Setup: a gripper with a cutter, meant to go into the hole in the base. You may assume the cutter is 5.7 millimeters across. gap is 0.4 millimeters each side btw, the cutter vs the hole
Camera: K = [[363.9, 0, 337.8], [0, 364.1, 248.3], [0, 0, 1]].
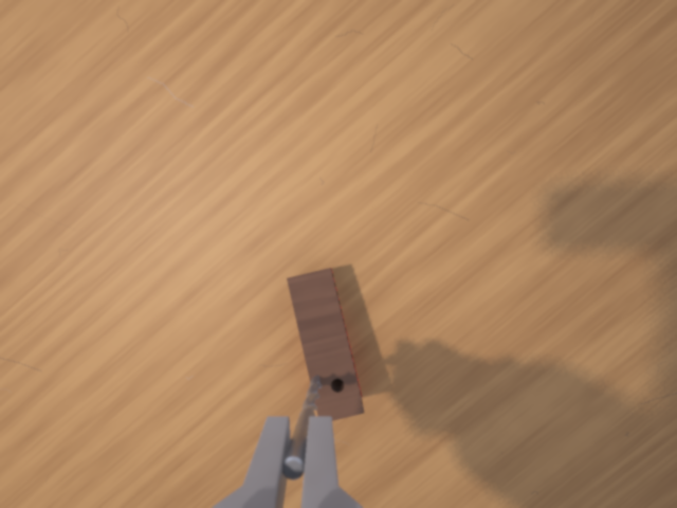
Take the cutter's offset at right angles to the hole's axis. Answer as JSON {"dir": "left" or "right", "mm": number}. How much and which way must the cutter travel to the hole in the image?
{"dir": "right", "mm": 10}
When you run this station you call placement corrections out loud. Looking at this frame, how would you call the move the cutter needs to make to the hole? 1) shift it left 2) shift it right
2
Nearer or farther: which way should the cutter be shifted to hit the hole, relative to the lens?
Farther
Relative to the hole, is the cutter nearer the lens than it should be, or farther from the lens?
Nearer
